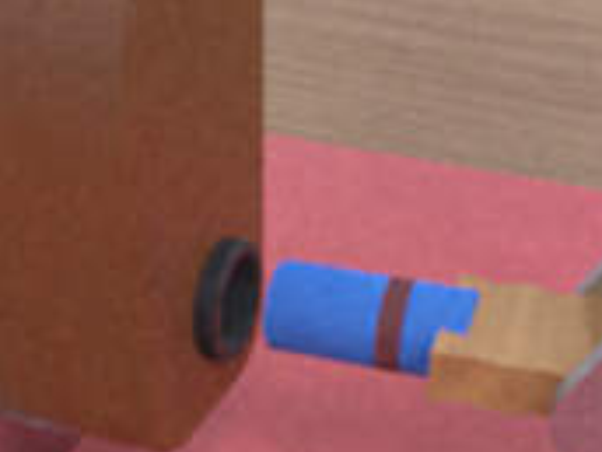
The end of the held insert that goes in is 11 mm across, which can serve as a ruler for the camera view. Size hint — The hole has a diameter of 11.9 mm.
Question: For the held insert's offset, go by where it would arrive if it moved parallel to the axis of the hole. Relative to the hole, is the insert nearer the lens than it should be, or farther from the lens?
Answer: Nearer
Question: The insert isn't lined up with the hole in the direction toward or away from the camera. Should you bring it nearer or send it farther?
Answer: Farther
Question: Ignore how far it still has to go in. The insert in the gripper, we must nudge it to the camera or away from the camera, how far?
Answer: Away from the camera, 4.4 mm.
